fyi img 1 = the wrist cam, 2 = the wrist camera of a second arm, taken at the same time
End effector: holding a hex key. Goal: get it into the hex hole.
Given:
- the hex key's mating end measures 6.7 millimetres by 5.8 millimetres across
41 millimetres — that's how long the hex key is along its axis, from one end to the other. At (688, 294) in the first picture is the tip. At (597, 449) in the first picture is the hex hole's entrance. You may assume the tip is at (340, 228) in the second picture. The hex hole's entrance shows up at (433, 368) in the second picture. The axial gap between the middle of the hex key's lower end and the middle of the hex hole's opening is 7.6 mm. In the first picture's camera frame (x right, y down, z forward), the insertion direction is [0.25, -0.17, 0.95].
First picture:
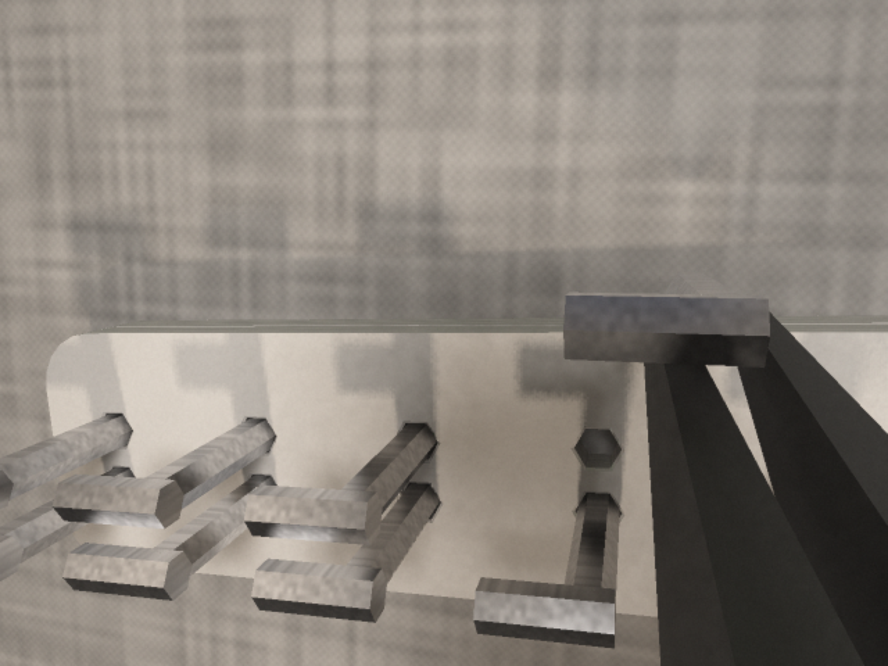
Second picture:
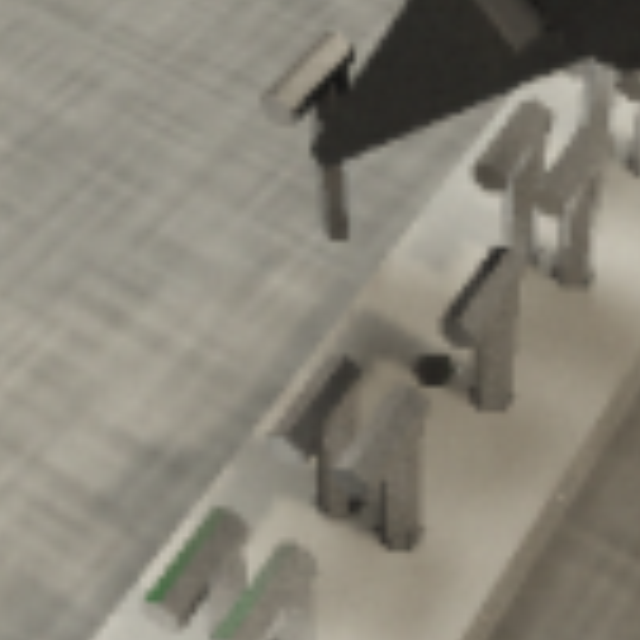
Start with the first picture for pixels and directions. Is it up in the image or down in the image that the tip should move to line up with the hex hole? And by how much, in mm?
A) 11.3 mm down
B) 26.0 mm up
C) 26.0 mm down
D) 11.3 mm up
C
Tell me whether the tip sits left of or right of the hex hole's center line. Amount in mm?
right, 11.6 mm
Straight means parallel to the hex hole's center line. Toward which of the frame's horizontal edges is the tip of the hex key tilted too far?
Toward the bottom edge
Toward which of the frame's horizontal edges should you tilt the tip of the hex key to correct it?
Toward the top edge
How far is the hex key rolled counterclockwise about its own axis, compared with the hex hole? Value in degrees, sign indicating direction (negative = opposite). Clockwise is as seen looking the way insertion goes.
-2
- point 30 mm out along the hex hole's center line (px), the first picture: (585, 532)
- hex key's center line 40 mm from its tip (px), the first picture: (724, 332)
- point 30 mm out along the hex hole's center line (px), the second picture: (437, 248)
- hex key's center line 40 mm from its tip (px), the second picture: (325, 49)
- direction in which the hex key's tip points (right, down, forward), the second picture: [0.02, 0.65, 0.76]
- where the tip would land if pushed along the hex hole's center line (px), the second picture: (341, 258)
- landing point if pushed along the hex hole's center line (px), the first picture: (685, 287)
